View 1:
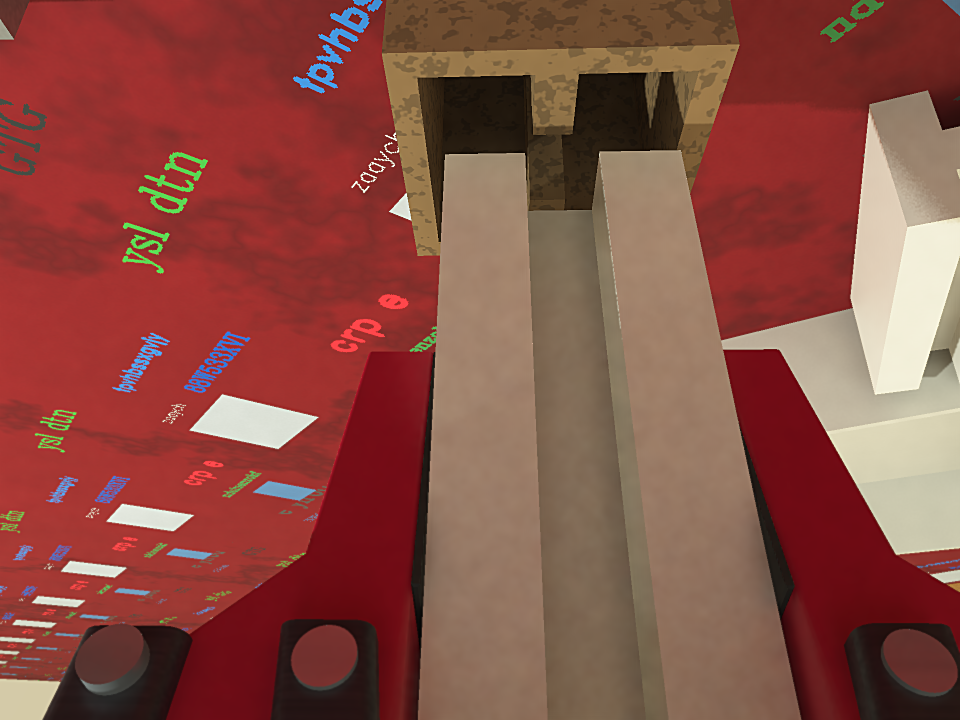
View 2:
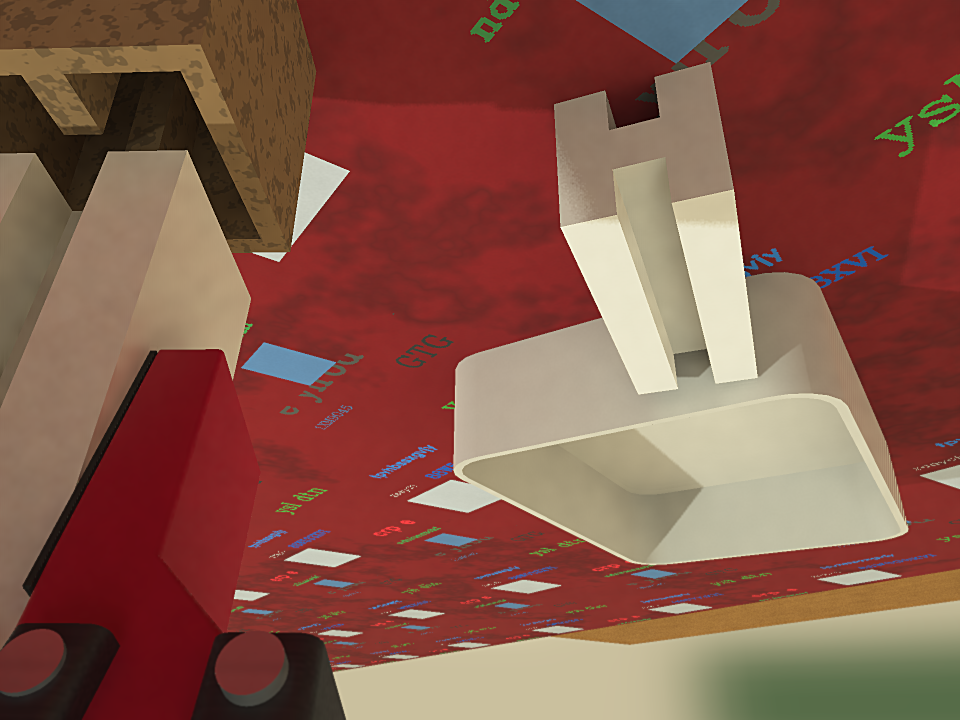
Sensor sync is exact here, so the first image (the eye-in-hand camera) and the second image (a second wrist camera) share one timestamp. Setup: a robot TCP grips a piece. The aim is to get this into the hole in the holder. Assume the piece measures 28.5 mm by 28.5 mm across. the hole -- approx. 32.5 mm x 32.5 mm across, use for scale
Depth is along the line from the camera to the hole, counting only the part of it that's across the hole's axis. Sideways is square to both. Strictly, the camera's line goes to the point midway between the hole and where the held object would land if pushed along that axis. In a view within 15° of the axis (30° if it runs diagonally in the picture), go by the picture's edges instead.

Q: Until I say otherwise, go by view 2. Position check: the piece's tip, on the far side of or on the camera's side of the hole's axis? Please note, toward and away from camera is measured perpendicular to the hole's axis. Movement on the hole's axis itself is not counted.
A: Far side
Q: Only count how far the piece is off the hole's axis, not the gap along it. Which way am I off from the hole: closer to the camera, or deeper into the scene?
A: Deeper into the scene.
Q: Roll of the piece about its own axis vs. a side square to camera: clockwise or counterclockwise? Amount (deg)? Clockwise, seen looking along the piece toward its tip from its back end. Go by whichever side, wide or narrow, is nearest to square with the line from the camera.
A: 34° counterclockwise
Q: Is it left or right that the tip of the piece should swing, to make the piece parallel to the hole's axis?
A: Left
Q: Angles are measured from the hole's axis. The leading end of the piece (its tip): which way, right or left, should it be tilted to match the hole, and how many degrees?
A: Left, 4°
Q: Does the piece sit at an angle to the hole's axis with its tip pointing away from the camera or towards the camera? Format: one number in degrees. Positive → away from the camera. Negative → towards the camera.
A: 6
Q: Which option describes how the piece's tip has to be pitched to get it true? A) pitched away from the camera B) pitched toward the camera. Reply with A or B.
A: B
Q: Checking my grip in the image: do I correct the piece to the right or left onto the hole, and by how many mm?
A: Left, 3.6 mm
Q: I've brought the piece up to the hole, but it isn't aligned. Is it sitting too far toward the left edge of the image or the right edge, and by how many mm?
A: The right edge, 3.6 mm
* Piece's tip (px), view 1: [555, 234]
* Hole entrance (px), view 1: [549, 169]
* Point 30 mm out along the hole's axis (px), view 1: [559, 369]
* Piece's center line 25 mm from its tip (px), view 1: [566, 389]
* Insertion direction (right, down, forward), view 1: [0.01, -0.89, 0.46]
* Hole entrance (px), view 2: [107, 169]
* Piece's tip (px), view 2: [119, 234]
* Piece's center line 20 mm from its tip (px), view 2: [74, 354]
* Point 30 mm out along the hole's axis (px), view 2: [48, 369]
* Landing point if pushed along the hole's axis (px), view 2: [130, 194]
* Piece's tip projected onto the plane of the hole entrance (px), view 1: [553, 194]
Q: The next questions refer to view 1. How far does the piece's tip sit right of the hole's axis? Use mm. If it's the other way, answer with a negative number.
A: 0.3
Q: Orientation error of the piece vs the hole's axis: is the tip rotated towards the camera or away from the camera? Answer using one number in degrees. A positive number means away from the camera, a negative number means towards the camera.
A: 7
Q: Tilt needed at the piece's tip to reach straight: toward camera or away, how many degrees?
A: Toward, 7°
